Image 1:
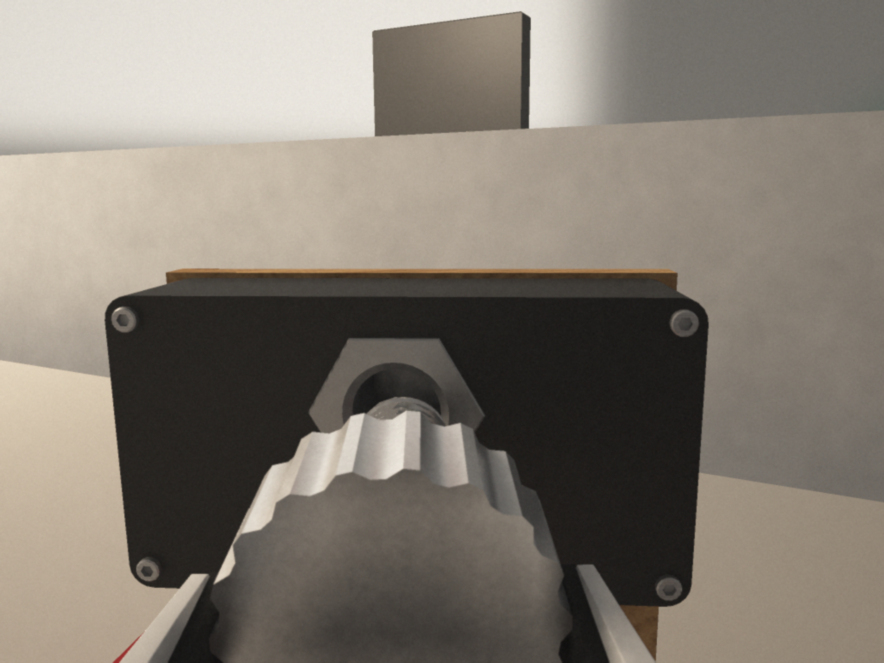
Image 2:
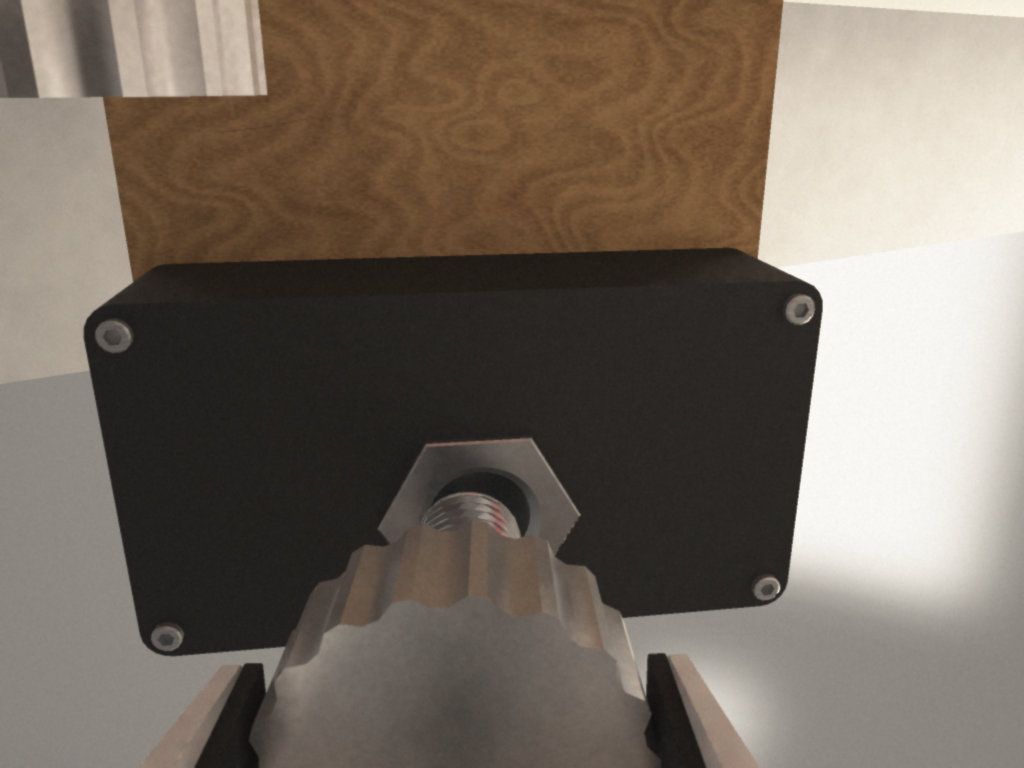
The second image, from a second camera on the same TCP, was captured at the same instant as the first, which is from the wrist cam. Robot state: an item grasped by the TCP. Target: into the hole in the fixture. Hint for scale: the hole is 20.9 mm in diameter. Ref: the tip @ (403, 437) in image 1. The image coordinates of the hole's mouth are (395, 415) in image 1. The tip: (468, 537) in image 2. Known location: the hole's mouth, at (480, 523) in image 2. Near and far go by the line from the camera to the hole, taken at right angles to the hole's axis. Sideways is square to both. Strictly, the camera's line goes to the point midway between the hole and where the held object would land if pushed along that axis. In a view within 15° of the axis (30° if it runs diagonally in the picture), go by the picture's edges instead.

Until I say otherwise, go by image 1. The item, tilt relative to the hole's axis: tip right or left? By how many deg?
left, 7 degrees
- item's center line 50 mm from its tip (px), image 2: (459, 707)
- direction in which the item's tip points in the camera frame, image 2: [-0.03, -0.27, 0.96]
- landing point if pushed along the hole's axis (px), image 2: (464, 514)
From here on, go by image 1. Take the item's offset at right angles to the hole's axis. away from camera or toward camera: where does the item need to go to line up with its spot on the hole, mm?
toward camera, 1 mm
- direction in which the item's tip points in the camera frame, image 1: [-0.03, -0.27, 0.96]
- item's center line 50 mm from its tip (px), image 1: (395, 574)
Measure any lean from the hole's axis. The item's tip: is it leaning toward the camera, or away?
toward
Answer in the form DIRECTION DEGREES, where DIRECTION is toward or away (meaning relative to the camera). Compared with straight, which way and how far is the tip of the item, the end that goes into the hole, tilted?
toward 2
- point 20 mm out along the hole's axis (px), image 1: (381, 445)
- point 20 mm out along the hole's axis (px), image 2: (491, 578)
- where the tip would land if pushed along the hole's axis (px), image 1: (409, 424)
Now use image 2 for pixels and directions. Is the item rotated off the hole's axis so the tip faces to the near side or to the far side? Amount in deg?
far side, 5 degrees
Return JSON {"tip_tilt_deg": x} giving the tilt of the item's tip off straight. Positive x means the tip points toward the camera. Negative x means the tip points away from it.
{"tip_tilt_deg": -5}
